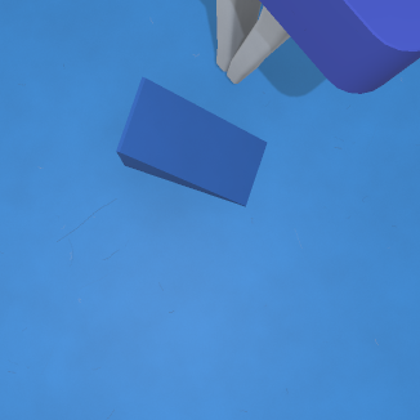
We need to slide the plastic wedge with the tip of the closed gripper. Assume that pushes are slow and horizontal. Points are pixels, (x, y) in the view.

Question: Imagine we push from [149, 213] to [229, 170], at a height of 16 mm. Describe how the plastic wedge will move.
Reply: It slides, and turns counterclockwise by about 35° (seen from above).
